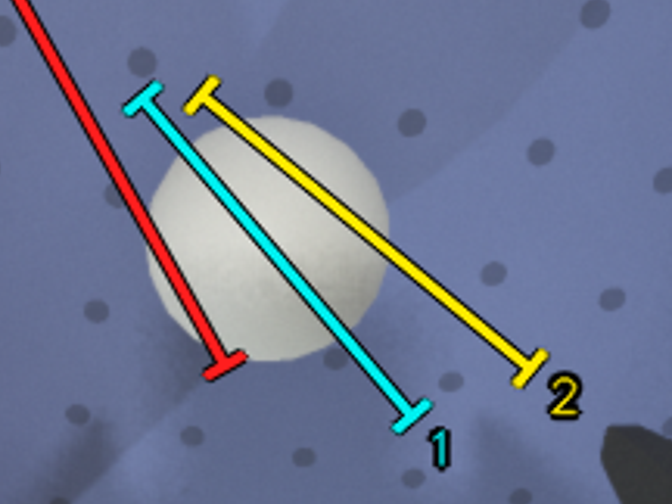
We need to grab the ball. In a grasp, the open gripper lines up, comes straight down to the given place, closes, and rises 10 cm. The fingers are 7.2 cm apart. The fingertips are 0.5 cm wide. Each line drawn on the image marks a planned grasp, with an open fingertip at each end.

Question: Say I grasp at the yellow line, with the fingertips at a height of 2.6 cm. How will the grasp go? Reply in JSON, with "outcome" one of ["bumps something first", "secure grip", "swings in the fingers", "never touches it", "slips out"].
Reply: {"outcome": "slips out"}
